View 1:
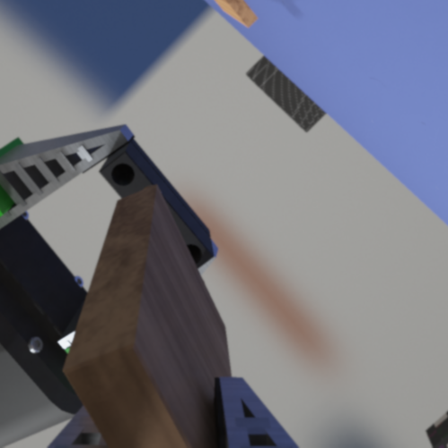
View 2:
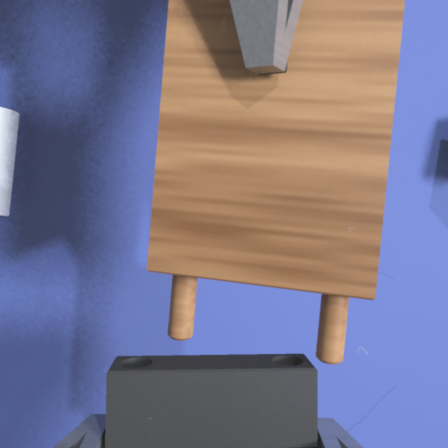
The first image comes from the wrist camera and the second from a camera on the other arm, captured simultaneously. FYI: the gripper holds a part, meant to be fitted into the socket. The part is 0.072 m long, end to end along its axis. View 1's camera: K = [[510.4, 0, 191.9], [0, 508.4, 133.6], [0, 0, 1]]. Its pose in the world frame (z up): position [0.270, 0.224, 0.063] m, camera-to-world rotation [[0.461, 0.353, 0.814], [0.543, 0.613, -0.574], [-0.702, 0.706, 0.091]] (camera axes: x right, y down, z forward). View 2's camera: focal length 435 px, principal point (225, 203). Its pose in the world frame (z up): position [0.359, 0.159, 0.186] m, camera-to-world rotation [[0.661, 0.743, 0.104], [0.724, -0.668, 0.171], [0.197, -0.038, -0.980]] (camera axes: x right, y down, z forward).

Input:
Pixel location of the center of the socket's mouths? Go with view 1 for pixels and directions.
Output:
(157, 215)
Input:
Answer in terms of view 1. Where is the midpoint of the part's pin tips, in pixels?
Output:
(174, 239)
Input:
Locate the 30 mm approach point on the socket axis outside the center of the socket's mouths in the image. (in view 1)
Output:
(152, 258)
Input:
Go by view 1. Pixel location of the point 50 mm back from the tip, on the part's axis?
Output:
(169, 365)
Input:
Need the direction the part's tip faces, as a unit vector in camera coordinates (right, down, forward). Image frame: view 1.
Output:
[-0.02, -0.26, 0.96]
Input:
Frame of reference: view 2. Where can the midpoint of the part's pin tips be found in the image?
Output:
(252, 348)
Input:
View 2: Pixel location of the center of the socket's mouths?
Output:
(212, 361)
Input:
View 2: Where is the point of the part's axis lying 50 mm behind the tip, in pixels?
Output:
(274, 98)
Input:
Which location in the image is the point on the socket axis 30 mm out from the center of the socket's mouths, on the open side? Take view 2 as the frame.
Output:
(214, 211)
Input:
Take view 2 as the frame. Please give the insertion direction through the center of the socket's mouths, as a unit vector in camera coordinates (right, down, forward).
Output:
[-0.01, 1.00, -0.04]
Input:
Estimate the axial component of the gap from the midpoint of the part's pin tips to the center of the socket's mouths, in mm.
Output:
2.5 mm
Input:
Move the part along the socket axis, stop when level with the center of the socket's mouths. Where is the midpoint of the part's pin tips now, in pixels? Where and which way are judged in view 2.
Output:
(252, 361)
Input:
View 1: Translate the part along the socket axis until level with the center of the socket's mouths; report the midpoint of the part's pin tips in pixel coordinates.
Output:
(174, 236)
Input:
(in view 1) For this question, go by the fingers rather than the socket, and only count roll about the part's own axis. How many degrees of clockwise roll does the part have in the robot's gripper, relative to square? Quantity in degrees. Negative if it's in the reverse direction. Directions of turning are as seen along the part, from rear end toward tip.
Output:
-25
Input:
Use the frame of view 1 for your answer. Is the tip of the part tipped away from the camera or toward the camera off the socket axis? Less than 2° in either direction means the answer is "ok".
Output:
toward
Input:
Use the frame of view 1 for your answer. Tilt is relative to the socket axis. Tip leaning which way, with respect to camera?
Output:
Toward the camera.
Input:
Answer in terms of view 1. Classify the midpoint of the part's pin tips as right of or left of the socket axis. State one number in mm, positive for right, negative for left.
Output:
5.2
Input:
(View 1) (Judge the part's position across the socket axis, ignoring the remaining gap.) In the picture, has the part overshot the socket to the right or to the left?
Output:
It has overshot to the right.
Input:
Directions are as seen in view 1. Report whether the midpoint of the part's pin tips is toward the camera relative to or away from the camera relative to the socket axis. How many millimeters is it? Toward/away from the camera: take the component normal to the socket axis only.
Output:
away, 5.9 mm
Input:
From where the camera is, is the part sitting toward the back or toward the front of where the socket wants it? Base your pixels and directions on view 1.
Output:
back
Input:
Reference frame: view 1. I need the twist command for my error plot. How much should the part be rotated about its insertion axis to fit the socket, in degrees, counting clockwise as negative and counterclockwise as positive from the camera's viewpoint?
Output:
15°
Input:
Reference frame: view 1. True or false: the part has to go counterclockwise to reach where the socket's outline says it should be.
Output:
True.
